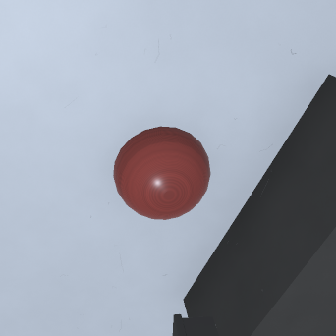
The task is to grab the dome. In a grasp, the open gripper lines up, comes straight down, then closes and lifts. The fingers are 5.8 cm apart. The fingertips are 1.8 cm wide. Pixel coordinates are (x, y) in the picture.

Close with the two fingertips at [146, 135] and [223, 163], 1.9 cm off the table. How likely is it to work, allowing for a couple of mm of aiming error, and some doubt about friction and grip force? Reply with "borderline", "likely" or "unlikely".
unlikely
